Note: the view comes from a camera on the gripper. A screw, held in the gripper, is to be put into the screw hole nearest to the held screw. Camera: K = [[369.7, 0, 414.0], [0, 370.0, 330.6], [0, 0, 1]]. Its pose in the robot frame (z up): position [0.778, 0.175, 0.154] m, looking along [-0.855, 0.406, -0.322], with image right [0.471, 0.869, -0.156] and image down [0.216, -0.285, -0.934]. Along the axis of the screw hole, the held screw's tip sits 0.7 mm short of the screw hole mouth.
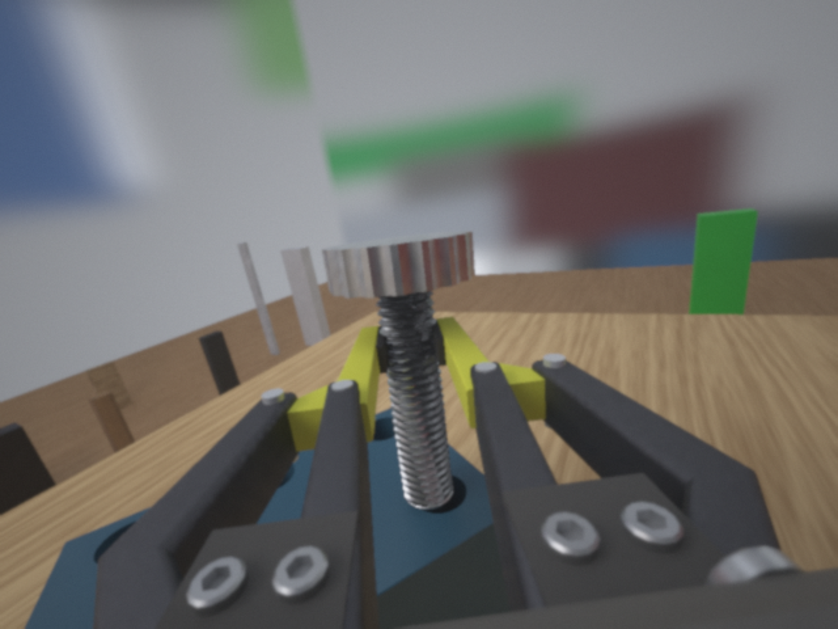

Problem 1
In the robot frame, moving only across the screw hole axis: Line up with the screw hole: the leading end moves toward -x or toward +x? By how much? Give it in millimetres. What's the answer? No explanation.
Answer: +x, 2.1 mm
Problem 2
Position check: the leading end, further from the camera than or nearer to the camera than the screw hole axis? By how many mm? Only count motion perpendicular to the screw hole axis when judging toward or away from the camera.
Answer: Further, 0.4 mm
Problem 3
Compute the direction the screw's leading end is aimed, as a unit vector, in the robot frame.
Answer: [0.02, -0.06, -1.00]
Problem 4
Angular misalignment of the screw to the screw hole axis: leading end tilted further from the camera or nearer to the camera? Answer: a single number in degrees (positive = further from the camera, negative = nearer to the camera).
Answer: -2
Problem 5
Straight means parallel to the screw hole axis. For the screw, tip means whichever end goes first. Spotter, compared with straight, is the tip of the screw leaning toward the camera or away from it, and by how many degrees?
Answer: Toward the camera, 2°
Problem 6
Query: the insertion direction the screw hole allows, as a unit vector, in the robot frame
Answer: [0.00, 0.00, -1.00]
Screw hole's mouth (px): [440, 492]
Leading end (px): [428, 492]
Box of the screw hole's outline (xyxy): [413, 473, 466, 513]
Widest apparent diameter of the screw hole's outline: 53 px
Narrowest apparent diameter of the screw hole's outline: 39 px
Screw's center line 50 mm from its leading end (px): [414, 377]
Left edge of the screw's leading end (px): [406, 495]
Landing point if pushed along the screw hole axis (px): [429, 493]
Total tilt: 3 deg
